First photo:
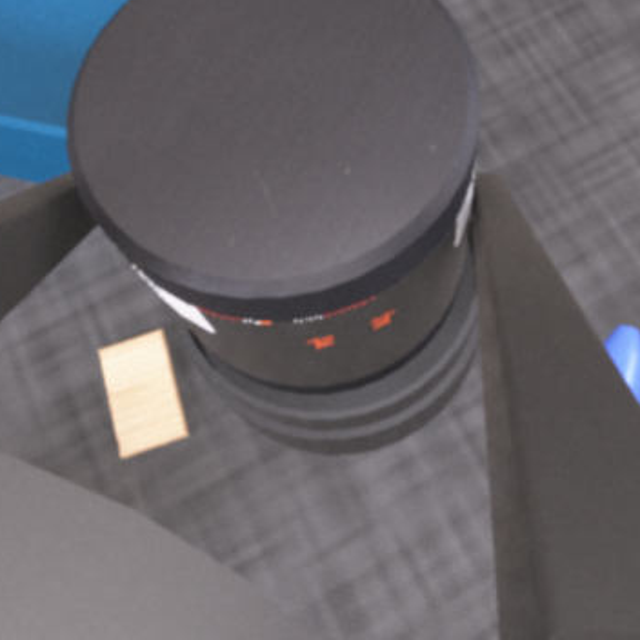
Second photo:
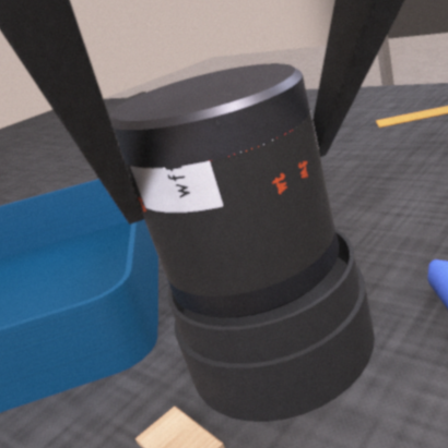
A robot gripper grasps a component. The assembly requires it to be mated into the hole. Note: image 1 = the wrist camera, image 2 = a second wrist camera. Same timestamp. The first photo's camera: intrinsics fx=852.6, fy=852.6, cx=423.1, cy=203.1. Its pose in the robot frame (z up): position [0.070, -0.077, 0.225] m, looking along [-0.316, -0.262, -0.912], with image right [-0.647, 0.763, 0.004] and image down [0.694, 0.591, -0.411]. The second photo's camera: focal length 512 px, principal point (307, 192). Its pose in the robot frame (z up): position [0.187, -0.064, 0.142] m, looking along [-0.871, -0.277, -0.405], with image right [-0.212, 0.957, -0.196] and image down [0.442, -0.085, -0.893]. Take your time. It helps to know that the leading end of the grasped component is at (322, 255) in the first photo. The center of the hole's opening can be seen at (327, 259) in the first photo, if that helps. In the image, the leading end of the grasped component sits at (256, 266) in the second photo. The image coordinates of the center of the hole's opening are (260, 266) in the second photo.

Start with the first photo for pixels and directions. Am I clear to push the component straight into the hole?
Yes. It's lined up and straight, so guide it straight in.
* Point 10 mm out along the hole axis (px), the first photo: (323, 243)
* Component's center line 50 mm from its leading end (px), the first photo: (291, 155)
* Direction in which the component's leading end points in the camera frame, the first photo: [0.00, 0.41, 0.91]
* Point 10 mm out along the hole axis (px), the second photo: (254, 244)
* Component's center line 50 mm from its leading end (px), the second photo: (221, 146)
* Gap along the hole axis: 0.04 cm
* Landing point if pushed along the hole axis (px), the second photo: (257, 266)
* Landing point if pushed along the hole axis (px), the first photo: (322, 255)
